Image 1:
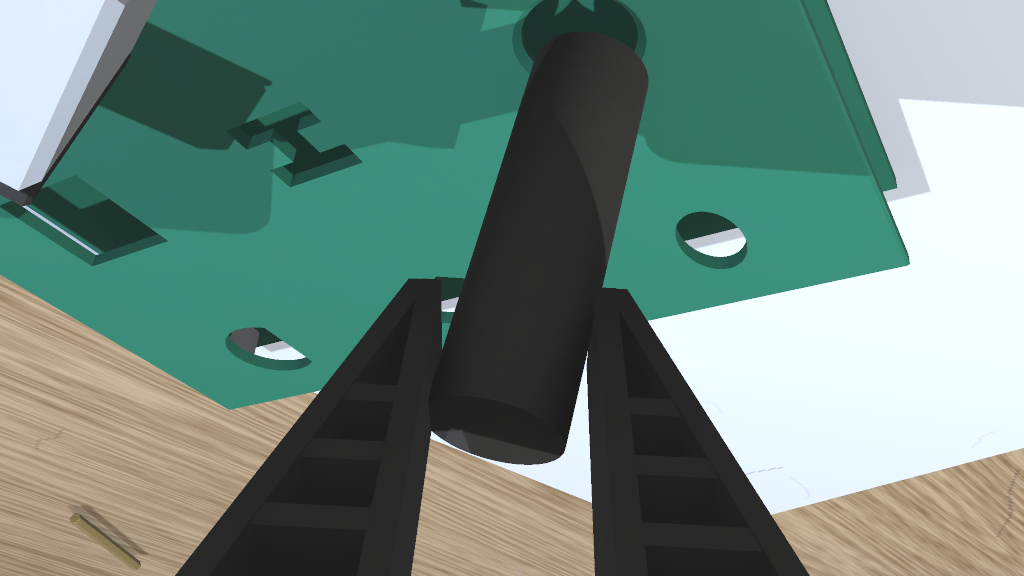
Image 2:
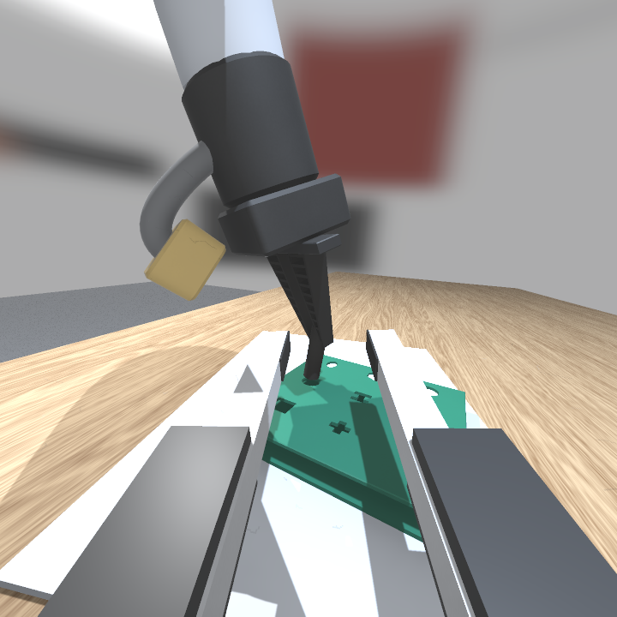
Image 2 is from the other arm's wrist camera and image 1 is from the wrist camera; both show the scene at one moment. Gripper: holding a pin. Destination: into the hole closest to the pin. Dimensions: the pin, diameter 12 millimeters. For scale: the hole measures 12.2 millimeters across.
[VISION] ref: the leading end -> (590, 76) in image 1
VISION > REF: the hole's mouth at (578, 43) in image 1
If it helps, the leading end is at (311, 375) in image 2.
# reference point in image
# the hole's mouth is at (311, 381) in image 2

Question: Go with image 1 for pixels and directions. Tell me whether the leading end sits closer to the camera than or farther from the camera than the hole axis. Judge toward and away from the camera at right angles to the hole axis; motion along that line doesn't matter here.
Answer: farther
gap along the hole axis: 3.9 mm
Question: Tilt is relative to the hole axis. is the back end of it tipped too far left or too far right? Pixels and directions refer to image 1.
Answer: left
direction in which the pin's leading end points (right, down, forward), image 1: [0.24, -0.82, 0.52]
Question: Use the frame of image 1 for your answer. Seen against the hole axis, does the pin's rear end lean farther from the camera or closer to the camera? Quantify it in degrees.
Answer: 0°
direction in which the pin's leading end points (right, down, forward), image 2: [-0.16, 0.93, 0.34]
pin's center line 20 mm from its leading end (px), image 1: (548, 230)
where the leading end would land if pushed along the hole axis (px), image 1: (591, 49)
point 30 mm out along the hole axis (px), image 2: (314, 343)
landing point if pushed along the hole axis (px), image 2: (310, 380)
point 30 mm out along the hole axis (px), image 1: (564, 284)
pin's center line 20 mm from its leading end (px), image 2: (315, 352)
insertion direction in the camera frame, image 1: [0.08, -0.84, 0.54]
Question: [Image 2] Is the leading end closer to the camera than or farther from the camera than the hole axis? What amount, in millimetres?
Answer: 1.6 mm farther
